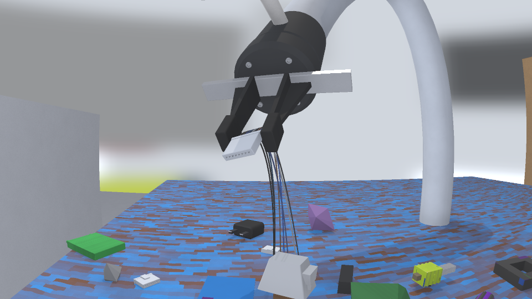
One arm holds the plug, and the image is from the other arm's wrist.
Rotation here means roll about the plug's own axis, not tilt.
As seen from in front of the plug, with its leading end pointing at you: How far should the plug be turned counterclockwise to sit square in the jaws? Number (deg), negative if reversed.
-17
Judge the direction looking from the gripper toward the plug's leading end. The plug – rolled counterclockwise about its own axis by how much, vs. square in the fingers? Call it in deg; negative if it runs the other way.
-17
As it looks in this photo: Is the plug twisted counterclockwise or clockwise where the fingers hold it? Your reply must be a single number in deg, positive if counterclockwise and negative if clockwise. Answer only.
17
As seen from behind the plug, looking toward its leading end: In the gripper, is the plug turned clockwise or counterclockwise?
Clockwise
